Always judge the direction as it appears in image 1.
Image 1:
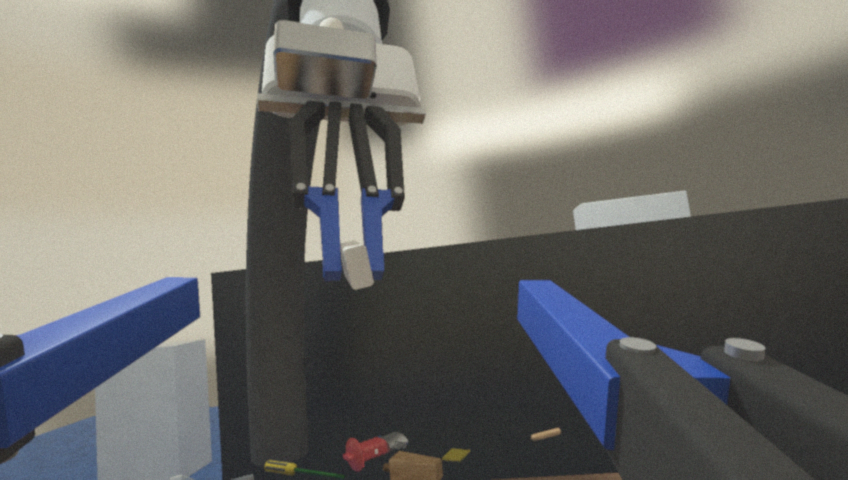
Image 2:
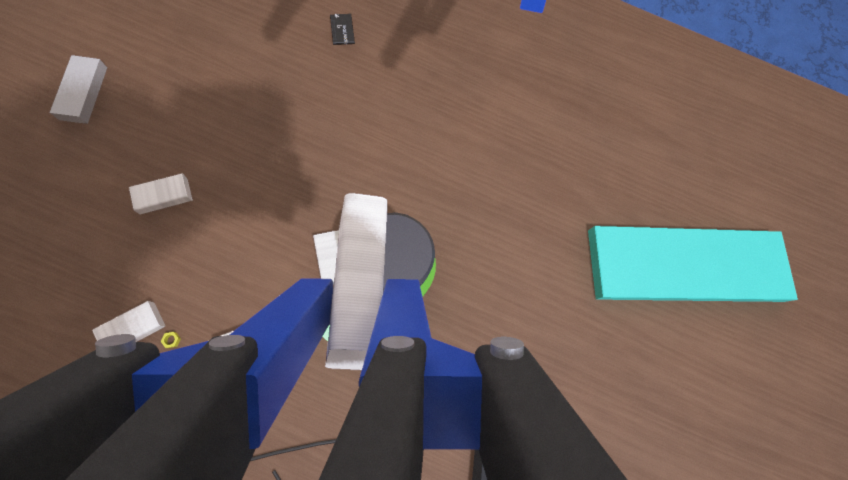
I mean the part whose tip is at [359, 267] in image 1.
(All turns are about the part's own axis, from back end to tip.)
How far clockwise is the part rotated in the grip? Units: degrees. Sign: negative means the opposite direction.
-13
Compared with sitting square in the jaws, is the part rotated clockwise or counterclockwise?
counterclockwise
